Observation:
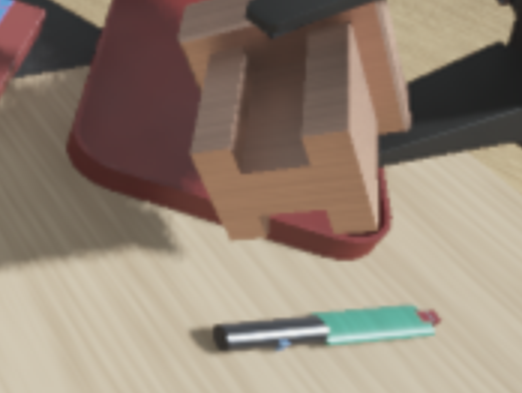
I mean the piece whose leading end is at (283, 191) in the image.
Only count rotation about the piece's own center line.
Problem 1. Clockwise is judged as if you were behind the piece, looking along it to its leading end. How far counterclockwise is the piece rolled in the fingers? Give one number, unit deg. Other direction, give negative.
-15
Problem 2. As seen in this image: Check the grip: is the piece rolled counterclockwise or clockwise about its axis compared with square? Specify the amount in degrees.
15° counterclockwise
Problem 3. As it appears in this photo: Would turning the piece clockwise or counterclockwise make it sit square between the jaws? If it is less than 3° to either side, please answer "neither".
Clockwise
